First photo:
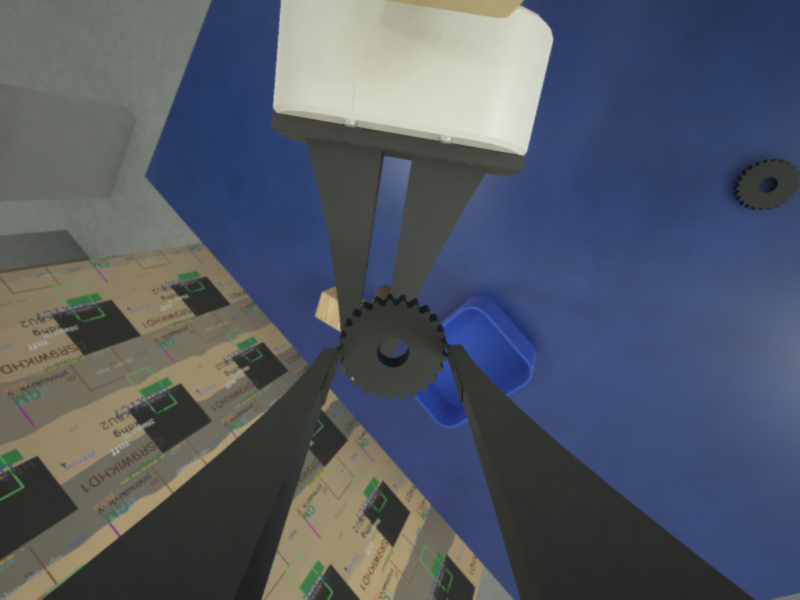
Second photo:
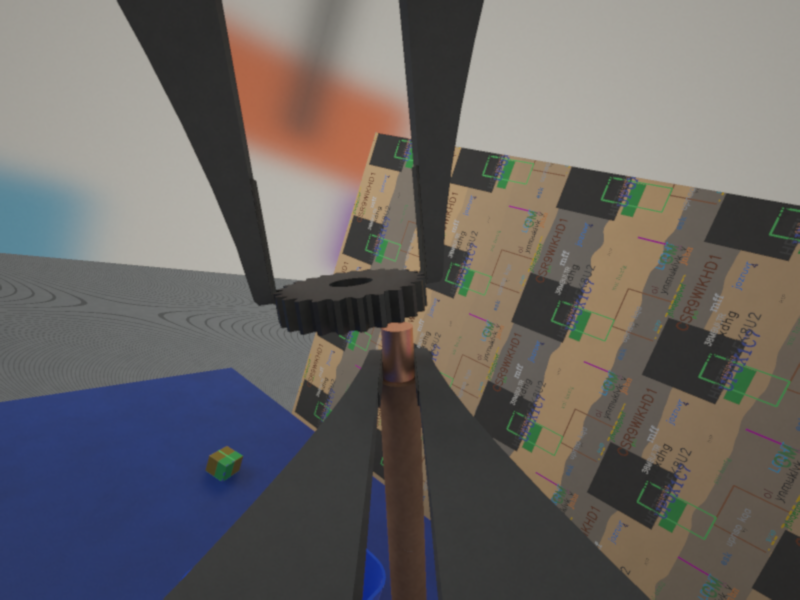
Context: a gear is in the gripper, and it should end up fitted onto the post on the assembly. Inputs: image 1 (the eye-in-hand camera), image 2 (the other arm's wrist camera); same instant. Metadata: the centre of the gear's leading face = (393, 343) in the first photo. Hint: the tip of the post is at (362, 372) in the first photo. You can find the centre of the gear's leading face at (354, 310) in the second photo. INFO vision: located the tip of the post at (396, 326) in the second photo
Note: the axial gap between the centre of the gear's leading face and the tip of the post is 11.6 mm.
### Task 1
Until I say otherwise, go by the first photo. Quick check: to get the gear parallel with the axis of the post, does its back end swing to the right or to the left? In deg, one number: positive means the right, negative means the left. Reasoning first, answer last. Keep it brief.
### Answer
Leading end at (393, 343)
10 mm back along its center line: (392, 355)
If it were straight, that would be at (391, 355)
The difference has a component of 1.5 px to the right
At about 2.83 px/mm, that's 1.5 / 2.83 = 0.5 mm
Its back end leans asin(0.5 / 10) = 3° that way, so its leading end points to the left
Final answer: -3

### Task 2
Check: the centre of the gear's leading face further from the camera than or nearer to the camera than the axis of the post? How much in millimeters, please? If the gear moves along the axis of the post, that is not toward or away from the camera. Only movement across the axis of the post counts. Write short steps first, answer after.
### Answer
The first photo: leading end at (393, 343), post at (362, 372)
The second photo: leading end at (354, 310), post at (396, 326)
Let g be the gap along the axis, d the offset away from the first photo's camera, and s the offset to the right in the first photo
s ≈ 9.5 mm
In the first photo it looks -13.5 mm out along the axis: 0.48 g + 0.87 d - 0.05 s = -13.5
In the second photo it looks 4.8 mm out along the axis: 0.95 g + 0.3 d + 0.03 s = 4.8
Solving: g = 11.5 mm, d = -21.3 mm
Final answer: 21.3 mm nearer

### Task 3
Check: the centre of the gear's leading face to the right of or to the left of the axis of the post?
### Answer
Right
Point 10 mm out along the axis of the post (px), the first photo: (358, 384)
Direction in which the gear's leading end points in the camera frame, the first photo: [-0.01, -0.29, 0.96]
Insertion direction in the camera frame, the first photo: [0.04, -0.29, 0.96]
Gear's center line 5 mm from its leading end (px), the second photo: (352, 292)
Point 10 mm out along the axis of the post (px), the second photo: (395, 297)
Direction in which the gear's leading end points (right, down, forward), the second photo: [0.10, 0.97, 0.24]
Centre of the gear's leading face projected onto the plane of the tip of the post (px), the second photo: (357, 350)
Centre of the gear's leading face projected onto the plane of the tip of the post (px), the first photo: (394, 332)

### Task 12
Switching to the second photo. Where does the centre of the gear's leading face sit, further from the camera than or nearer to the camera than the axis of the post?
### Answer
Nearer

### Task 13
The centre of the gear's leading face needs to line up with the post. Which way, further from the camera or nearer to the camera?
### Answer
Further

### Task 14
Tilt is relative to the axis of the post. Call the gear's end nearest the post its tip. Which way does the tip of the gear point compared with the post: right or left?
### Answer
Right
